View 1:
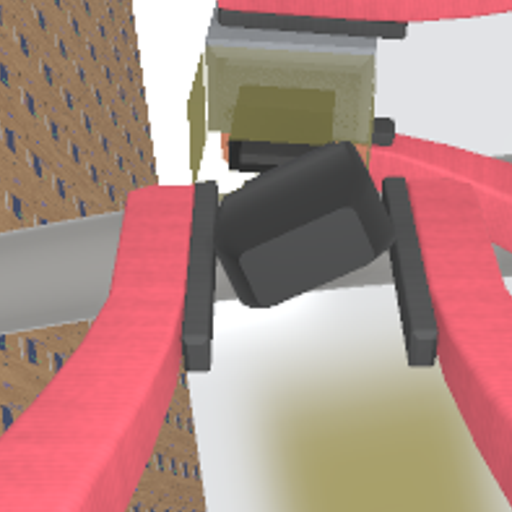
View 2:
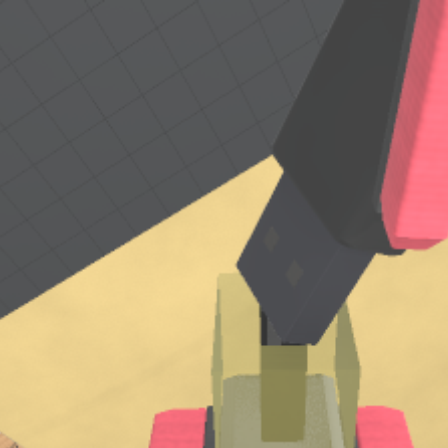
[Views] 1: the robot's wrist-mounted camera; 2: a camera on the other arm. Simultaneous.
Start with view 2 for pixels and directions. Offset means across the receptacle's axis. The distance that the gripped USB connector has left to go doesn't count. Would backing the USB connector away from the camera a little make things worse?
No

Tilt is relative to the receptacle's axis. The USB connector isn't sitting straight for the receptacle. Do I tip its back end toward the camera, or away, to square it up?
Away

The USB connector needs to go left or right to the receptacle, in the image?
Right

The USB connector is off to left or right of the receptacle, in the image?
Left

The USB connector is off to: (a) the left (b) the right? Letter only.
a

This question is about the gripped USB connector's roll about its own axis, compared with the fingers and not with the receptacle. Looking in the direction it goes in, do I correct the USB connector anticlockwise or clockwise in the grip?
clockwise

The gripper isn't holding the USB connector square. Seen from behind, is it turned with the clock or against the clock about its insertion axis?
It's turned against the clock.

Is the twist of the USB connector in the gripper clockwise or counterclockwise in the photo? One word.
counterclockwise

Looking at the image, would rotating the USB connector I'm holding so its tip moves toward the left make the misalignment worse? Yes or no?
Yes

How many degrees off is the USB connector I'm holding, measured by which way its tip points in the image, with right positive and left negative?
-26.5°

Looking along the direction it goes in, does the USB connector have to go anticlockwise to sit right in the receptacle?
No

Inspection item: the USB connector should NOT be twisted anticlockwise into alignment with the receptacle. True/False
True

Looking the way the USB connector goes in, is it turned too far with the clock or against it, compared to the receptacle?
Against it
